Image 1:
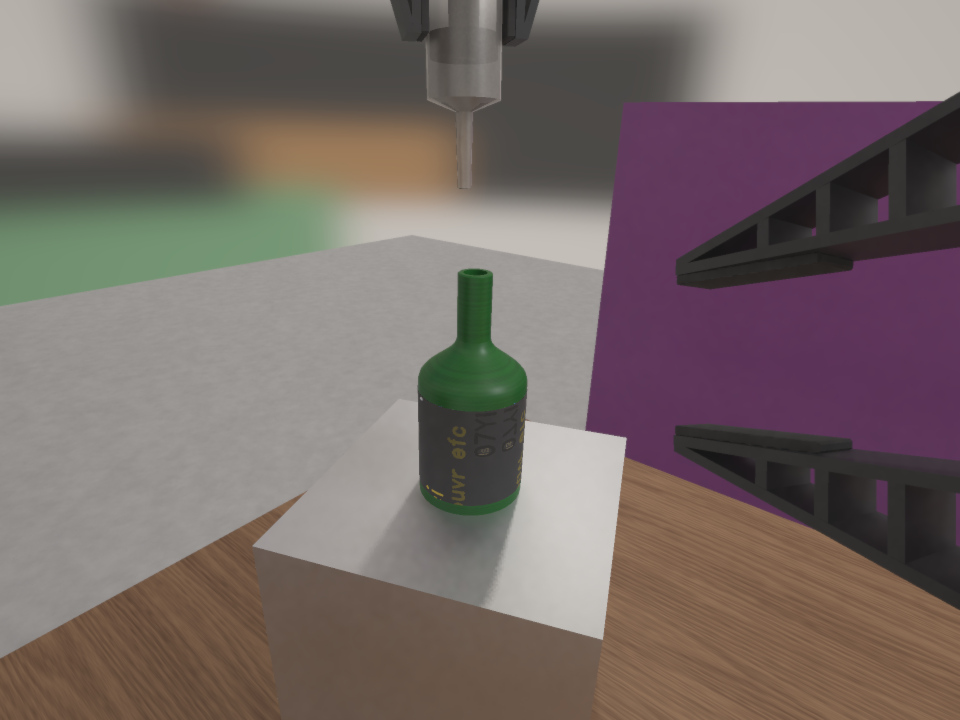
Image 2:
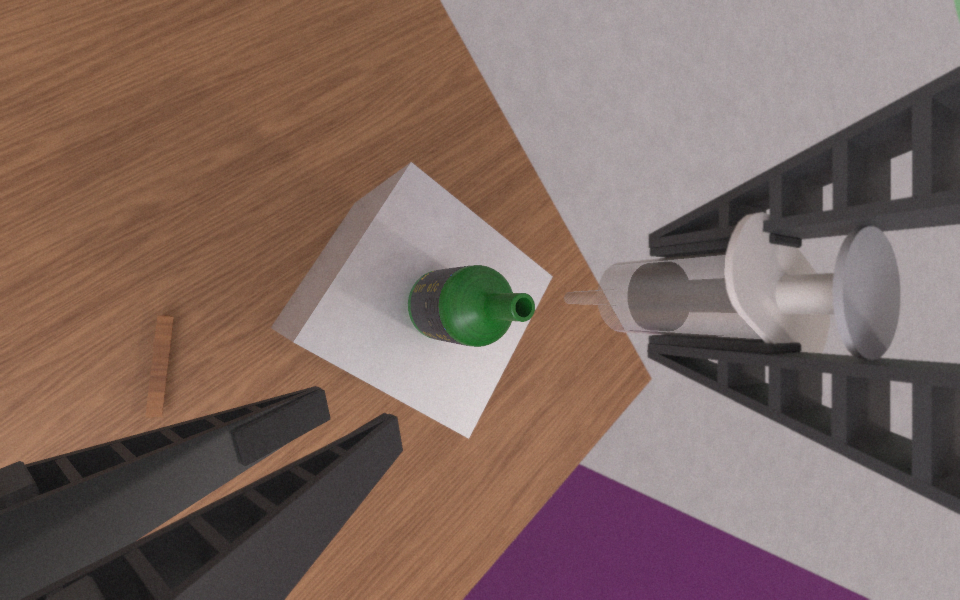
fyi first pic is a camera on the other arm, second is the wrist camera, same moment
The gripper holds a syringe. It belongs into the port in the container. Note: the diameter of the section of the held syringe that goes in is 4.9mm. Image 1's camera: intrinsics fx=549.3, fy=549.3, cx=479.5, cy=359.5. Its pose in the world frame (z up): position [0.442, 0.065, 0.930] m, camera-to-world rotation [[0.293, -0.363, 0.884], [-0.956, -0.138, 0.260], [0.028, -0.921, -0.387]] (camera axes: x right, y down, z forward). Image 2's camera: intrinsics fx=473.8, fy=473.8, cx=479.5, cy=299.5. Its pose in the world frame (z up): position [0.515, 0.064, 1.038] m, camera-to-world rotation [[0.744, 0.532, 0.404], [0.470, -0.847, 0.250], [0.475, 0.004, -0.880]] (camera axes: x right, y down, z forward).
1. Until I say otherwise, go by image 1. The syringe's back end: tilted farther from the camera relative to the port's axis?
Yes
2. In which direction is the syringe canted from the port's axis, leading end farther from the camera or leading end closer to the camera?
Closer
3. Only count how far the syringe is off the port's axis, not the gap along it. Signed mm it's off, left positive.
4 mm
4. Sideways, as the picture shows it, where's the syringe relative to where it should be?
Too far left
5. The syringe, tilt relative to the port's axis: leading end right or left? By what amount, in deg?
Right, 1°
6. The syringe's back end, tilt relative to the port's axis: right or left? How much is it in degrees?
Left, 1°
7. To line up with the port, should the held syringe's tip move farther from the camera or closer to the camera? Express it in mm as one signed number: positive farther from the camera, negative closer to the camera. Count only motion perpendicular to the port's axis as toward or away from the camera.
-1
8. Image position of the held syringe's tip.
[464, 188]
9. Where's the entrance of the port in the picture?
[475, 272]
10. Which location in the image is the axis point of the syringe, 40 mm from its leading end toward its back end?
[463, 30]
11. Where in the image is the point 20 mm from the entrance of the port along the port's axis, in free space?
[477, 205]
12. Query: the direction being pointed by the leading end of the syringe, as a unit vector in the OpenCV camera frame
[-0.01, 0.94, 0.35]
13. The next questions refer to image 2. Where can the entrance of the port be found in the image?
[523, 307]
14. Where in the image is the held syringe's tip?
[568, 297]
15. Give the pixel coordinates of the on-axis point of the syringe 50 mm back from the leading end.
[708, 295]
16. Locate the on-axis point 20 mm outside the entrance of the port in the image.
[556, 308]
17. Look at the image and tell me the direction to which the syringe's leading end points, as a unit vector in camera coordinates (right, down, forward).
[-0.51, 0.01, 0.86]
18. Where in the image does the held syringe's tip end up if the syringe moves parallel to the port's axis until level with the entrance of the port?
[527, 297]
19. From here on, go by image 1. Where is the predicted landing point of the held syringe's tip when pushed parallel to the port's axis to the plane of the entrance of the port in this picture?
[463, 271]
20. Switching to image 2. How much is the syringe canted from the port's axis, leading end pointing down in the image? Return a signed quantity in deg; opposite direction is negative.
1
